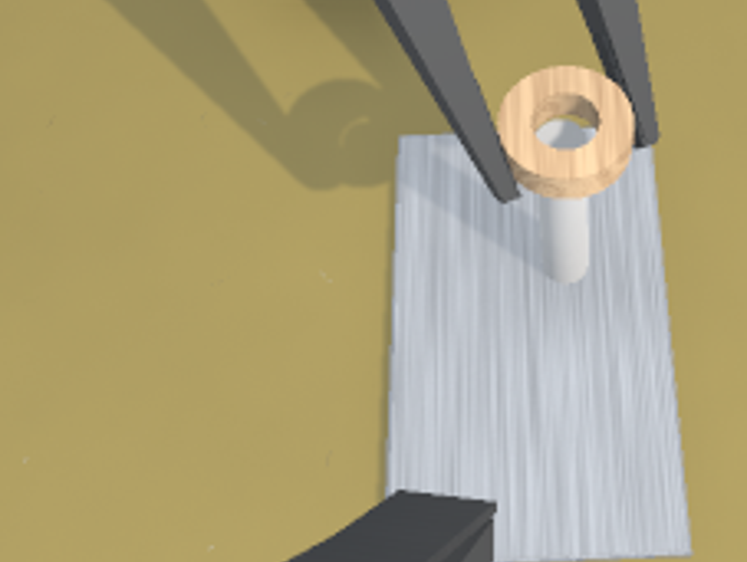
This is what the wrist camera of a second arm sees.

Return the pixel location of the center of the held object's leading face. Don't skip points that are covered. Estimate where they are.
(566, 142)
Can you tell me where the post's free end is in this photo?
(560, 141)
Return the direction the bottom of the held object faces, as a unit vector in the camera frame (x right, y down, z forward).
[0.02, 0.59, 0.81]
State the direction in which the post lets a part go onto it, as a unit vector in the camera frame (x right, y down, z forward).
[0.03, 0.59, 0.80]
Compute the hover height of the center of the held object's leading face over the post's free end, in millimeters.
0
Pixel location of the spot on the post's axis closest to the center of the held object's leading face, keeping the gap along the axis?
(560, 140)
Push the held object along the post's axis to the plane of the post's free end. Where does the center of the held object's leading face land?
(566, 143)
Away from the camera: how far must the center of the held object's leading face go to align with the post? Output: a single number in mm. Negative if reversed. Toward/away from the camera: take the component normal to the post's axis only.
+1
